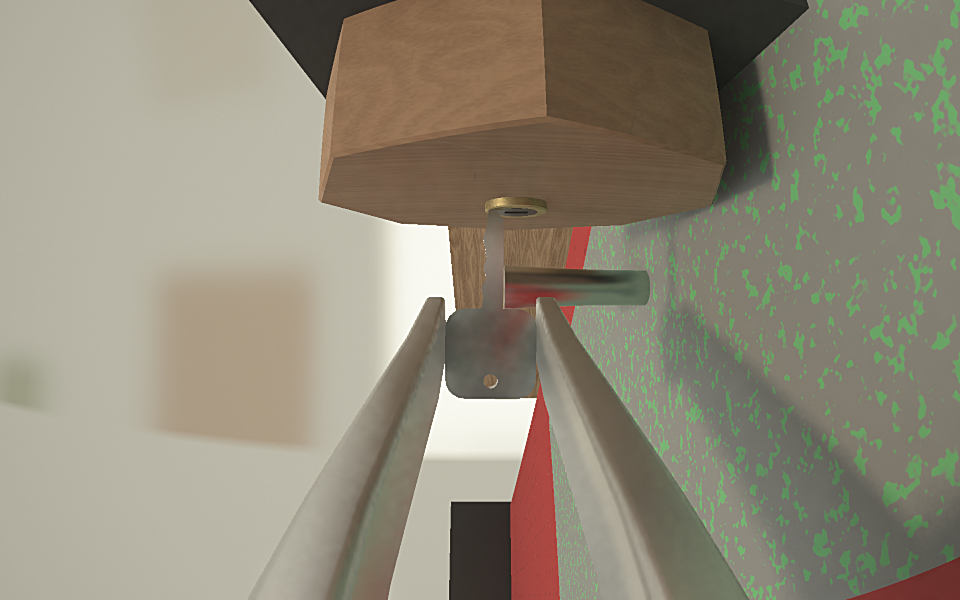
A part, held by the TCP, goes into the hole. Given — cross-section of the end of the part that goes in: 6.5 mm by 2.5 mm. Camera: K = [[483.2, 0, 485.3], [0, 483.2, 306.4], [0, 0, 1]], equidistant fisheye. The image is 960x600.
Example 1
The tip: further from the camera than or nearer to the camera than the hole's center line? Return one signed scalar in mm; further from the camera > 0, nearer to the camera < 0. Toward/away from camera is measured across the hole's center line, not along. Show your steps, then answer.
Tip at [492, 210], hole at [516, 212]
Gap along the axis ≈ 0.2 mm
Pushed straight in, it lands at [492, 209]
Its miss has a component of 2.8 px nearer to the camera
Scale that way ≈ 0.67 px/mm
Offset = 2.8 / 0.67 = 4.2 mm
=> -4.2
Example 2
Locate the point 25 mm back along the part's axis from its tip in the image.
[491, 297]
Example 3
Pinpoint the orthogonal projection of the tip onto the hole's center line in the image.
[516, 212]
